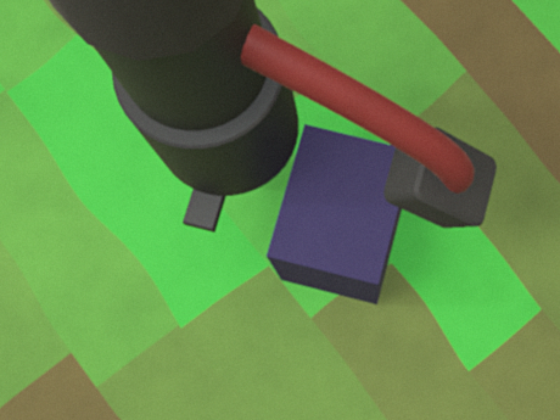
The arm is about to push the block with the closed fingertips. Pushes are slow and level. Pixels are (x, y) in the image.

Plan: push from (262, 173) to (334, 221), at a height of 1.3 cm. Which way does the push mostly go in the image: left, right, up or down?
right

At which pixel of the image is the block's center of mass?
(343, 219)

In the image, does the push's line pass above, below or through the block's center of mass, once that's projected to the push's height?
Through it

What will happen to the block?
It slides along with almost no turn.
